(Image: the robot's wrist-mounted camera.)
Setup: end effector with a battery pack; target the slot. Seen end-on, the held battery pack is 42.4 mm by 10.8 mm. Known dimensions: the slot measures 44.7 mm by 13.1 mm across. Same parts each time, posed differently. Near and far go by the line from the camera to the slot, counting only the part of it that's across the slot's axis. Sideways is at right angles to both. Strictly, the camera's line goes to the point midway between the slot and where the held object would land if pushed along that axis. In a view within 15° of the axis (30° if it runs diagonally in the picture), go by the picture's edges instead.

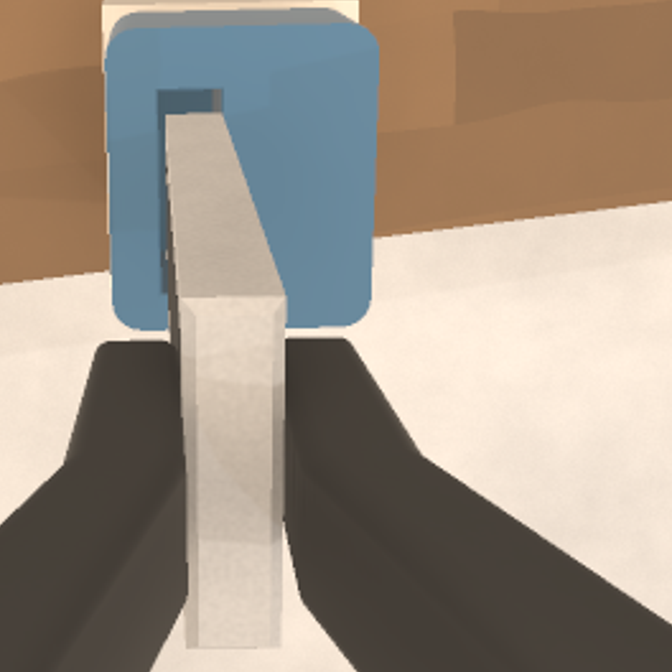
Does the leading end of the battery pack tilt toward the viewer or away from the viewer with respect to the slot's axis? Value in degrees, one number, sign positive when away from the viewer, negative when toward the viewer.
0
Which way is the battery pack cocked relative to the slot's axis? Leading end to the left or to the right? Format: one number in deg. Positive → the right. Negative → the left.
0
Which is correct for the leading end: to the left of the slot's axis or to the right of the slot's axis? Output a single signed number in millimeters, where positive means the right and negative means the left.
0.0
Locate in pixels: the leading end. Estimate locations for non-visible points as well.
(194, 218)
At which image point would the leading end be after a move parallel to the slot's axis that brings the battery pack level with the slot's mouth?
(190, 194)

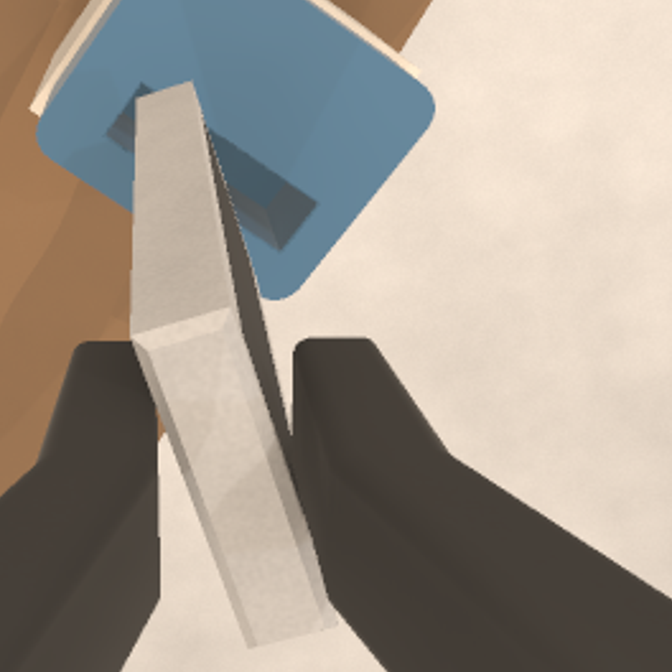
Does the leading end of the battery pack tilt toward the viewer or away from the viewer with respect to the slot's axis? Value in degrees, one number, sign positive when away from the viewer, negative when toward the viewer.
-2
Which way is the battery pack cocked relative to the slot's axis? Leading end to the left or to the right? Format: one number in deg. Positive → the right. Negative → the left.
0
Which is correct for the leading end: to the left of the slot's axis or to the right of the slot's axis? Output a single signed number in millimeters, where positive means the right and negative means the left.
-3.6
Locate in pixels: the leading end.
(197, 188)
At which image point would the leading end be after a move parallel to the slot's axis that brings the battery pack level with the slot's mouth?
(194, 167)

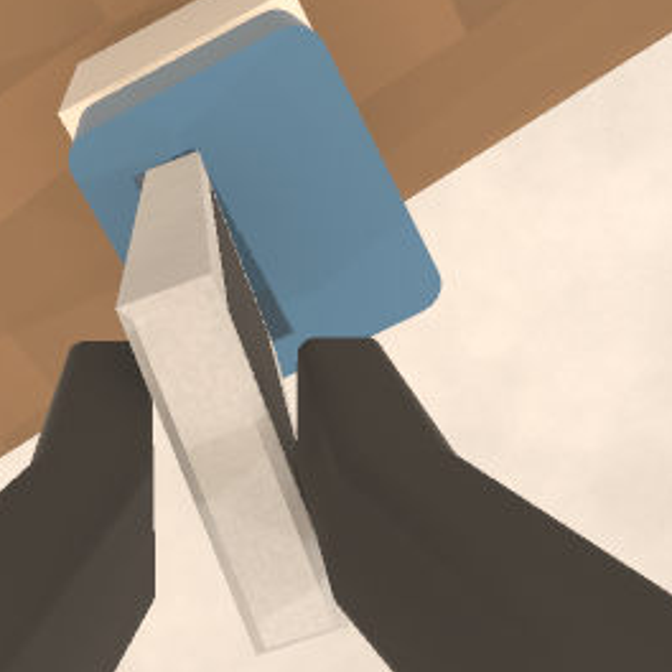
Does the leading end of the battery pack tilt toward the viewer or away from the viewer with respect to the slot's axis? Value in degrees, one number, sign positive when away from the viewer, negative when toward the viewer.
+6
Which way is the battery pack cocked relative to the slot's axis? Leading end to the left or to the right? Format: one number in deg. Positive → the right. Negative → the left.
+1
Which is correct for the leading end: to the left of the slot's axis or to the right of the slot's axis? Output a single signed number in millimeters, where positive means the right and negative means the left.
-0.9
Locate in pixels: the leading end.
(210, 259)
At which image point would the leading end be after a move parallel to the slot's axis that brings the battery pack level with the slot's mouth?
(208, 247)

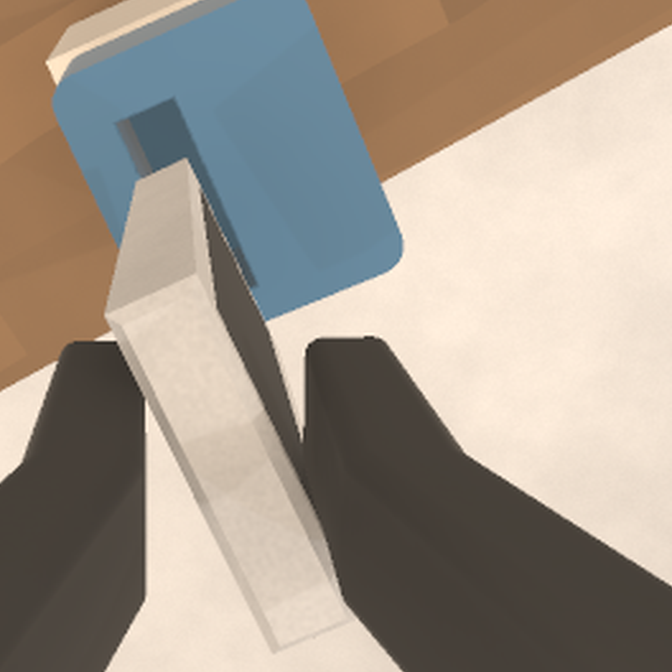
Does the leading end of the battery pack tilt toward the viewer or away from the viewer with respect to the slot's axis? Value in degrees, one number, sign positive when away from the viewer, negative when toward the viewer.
+6
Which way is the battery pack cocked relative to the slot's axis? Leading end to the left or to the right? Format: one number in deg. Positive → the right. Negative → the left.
0
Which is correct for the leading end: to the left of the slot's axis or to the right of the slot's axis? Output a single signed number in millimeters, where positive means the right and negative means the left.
+2.3
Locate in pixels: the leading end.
(207, 264)
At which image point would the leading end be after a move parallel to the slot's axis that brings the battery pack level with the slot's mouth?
(203, 238)

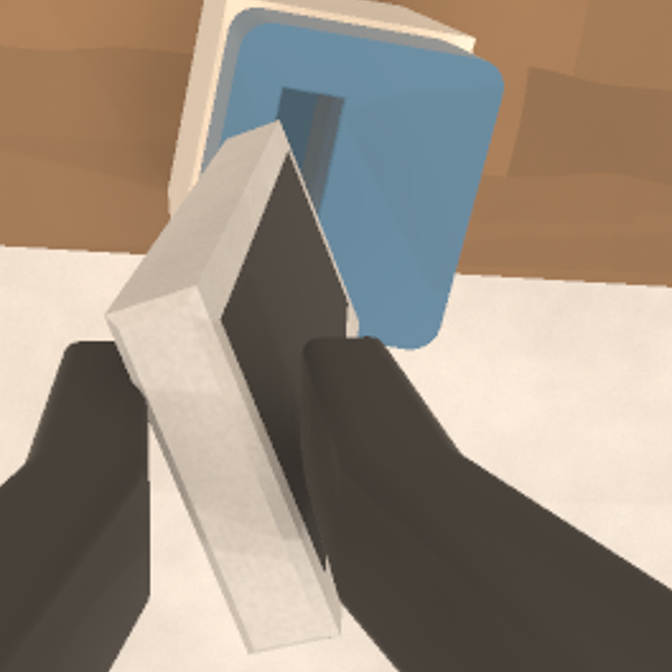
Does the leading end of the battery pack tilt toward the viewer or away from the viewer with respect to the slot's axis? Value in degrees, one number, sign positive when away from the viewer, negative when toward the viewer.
+6
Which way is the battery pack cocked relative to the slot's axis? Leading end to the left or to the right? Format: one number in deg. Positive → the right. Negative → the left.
+11
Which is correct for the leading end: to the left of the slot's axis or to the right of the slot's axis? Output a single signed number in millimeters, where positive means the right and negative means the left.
-2.6
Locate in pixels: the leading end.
(293, 228)
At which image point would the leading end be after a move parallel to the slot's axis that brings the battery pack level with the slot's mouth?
(279, 196)

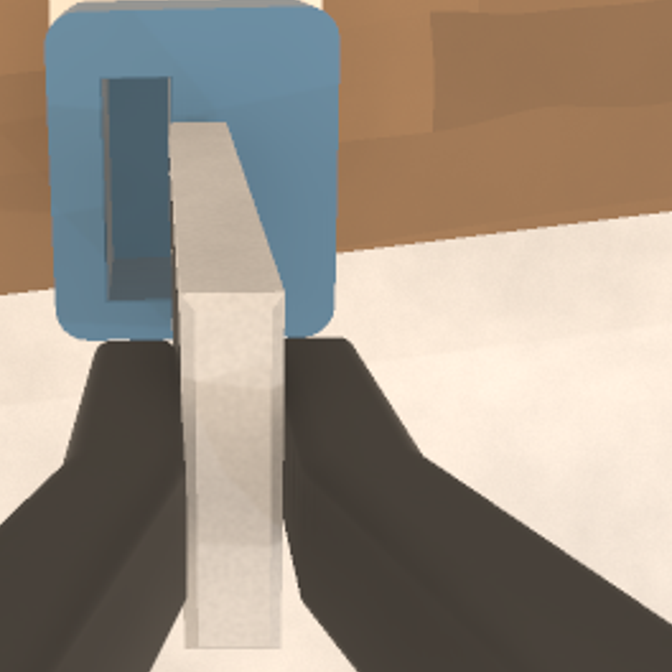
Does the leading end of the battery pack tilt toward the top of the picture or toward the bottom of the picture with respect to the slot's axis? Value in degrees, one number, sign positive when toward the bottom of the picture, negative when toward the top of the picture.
-1
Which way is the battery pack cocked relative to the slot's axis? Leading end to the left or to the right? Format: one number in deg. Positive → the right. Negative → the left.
+1
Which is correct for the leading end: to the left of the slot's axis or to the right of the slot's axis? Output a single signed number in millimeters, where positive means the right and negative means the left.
+11.7
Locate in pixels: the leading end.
(198, 227)
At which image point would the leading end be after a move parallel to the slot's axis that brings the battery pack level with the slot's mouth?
(197, 225)

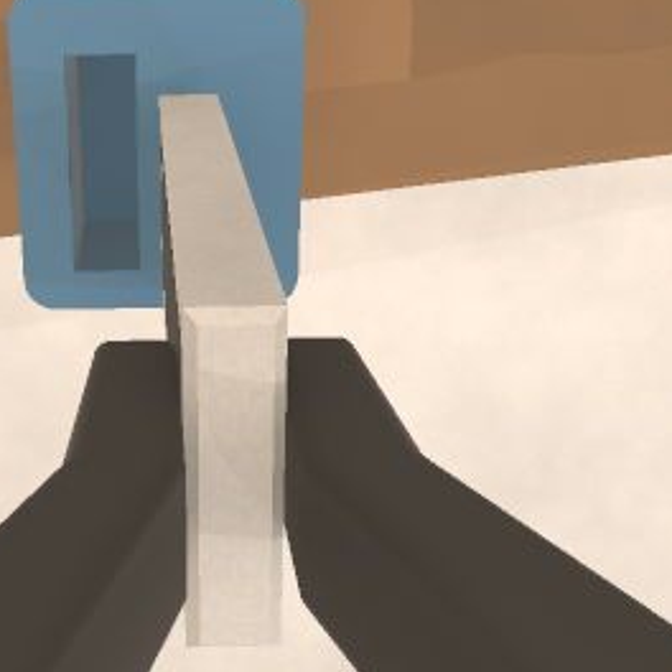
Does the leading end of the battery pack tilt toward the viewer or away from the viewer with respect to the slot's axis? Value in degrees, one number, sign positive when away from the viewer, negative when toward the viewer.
+1
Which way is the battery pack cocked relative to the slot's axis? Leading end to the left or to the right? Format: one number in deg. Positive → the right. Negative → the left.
-1
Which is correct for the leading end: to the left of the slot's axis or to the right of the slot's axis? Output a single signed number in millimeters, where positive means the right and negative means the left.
+16.6
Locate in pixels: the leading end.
(188, 199)
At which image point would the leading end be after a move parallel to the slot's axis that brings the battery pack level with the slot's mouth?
(188, 192)

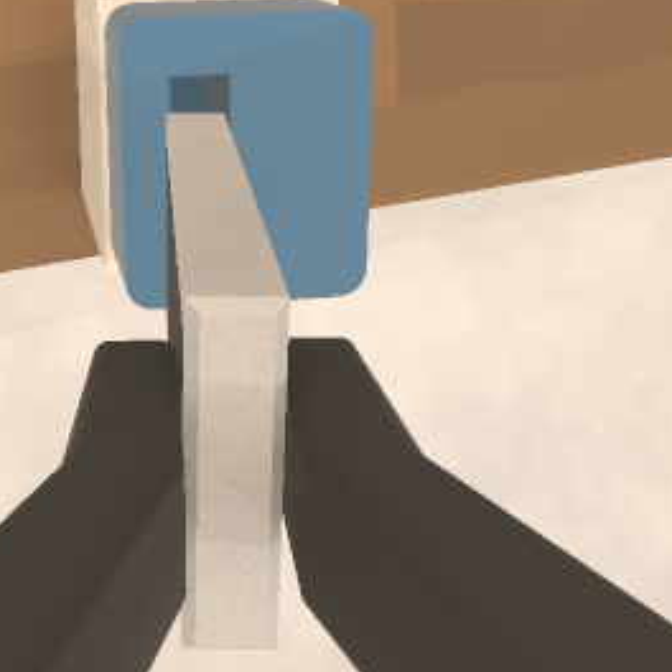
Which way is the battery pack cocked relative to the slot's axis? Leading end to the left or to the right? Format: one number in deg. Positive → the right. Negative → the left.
+8
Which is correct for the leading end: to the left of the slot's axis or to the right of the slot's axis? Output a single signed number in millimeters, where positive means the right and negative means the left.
-6.5
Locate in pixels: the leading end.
(193, 218)
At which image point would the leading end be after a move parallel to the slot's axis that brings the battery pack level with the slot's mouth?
(171, 182)
